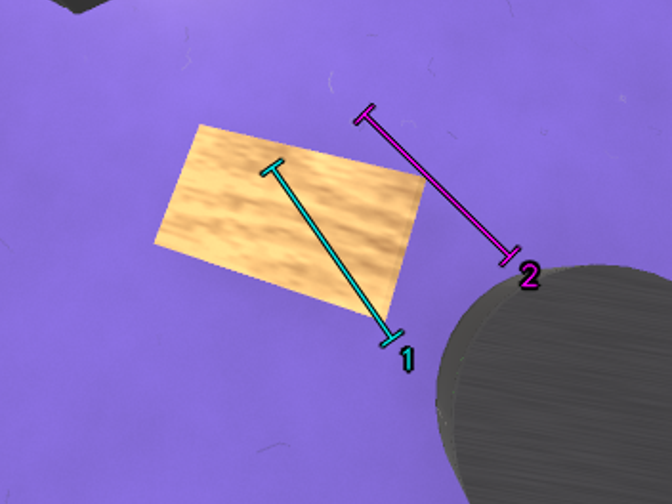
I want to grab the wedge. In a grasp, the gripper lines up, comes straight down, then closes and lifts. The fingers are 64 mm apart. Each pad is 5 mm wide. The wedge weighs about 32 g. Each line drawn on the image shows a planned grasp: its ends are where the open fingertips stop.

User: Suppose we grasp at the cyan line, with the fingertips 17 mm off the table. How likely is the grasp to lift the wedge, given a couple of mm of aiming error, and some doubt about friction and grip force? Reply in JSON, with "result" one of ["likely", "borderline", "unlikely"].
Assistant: {"result": "unlikely"}
